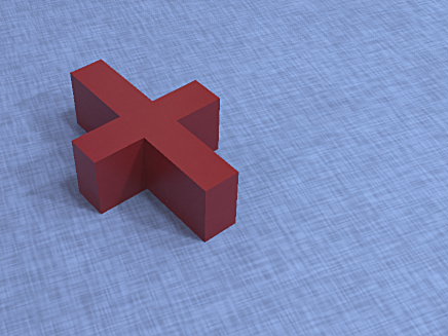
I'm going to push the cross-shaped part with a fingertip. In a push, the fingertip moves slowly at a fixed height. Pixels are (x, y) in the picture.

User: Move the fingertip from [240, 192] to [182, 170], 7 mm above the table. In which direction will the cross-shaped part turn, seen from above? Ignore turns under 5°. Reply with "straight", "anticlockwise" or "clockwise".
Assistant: clockwise
